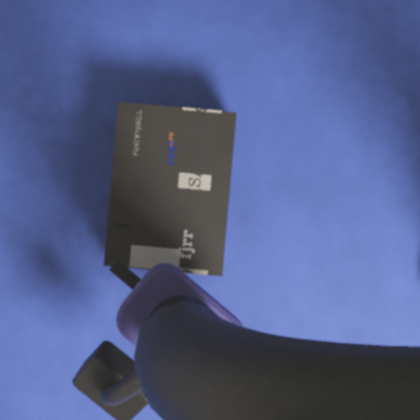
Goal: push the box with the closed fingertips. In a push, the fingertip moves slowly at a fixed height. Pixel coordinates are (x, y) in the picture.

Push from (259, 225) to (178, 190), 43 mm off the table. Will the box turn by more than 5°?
No
